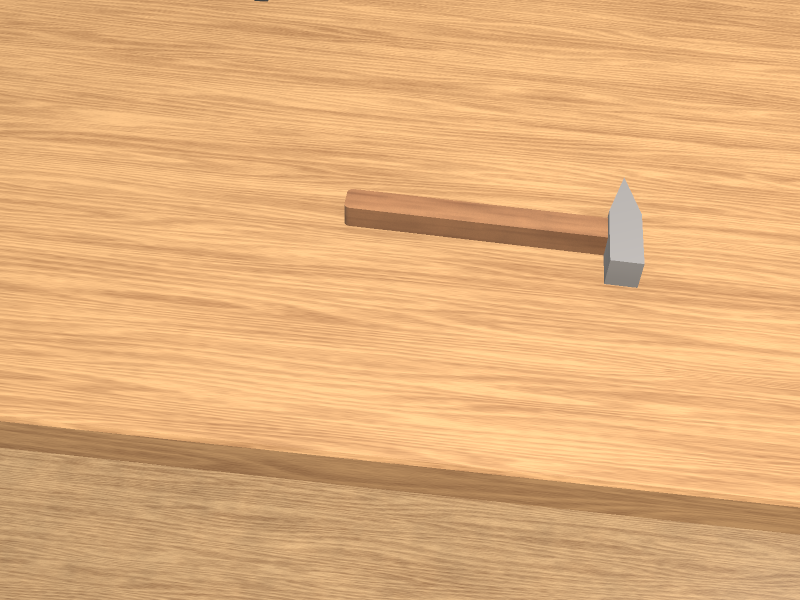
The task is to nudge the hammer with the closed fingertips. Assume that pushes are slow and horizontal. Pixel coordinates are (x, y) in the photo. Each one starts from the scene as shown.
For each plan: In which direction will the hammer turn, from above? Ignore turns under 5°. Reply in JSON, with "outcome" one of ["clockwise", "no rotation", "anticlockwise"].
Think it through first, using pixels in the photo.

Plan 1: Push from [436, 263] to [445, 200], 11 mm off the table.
Center of mass: [604, 236]
Looking along the push, its line passes 105 mm left of the center of mass.
Pushing on the left turns it clockwise.
Answer: {"outcome": "clockwise"}

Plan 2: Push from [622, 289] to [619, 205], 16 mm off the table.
Center of mass: [604, 236]
Looking along the push, its line passes 9 mm right of the center of mass.
Pushing on the right turns it counterclockwise.
Answer: {"outcome": "anticlockwise"}

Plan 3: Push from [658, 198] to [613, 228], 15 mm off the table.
Center of mass: [604, 236]
Looking along the push, its line passes 2 mm left of the center of mass.
That leaves almost no lever to turn it.
Answer: {"outcome": "no rotation"}
